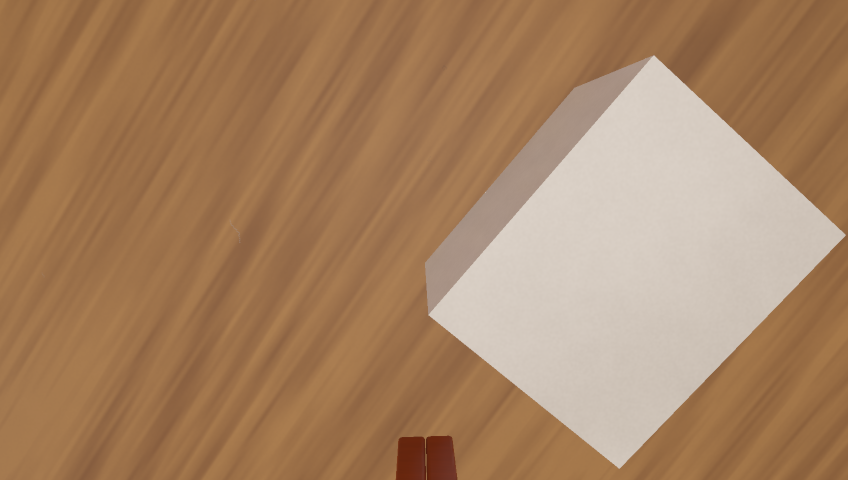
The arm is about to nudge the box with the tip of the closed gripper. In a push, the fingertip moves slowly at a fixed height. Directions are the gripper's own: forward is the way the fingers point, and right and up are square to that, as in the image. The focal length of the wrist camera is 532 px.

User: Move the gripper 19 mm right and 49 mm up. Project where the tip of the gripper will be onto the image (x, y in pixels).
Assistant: (505, 258)

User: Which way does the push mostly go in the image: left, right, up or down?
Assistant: up

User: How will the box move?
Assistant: It slides, and turns clockwise by about 25° (seen from above).
